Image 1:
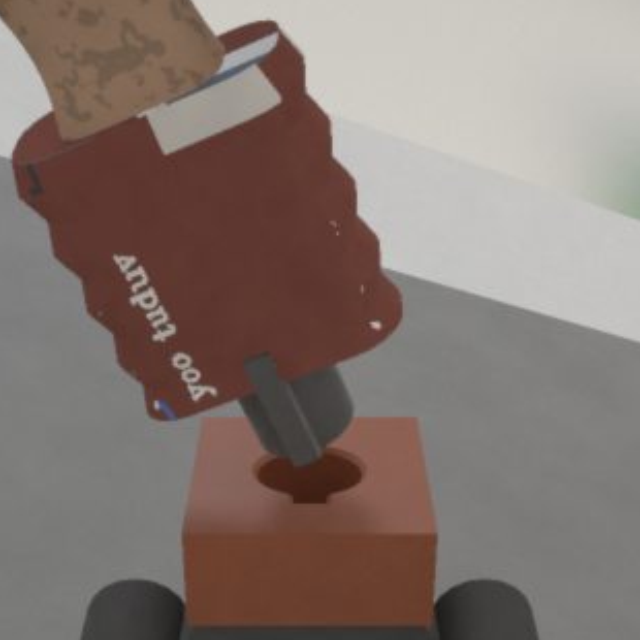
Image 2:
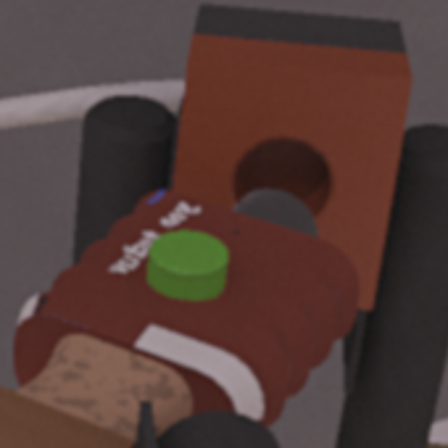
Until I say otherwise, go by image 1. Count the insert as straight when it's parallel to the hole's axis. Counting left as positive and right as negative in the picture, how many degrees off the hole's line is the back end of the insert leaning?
22°
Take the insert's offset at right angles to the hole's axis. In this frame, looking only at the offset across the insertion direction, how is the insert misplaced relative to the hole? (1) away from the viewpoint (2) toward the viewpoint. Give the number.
2
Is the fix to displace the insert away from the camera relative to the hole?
Yes
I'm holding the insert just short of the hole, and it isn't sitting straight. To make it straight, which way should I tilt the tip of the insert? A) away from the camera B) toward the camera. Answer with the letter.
B
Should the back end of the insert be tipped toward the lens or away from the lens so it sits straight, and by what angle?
Away from the lens, 10°
